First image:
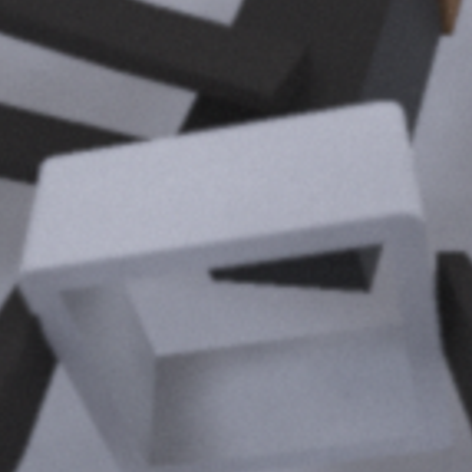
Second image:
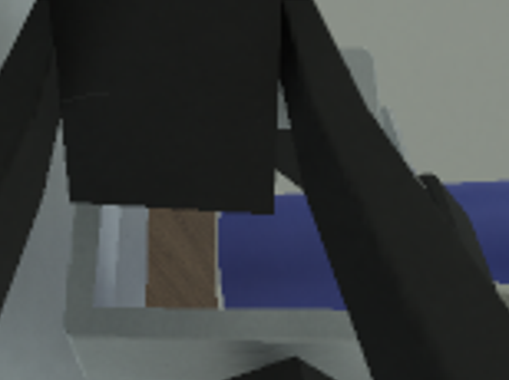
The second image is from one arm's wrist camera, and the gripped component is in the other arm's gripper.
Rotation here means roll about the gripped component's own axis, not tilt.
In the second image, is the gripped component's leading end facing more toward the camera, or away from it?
Toward

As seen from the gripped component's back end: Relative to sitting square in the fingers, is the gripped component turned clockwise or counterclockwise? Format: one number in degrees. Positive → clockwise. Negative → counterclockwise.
-12

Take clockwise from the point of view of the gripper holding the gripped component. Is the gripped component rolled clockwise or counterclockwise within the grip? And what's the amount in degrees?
Counterclockwise, 12°

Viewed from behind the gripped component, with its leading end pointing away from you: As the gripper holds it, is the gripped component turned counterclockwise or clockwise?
Counterclockwise
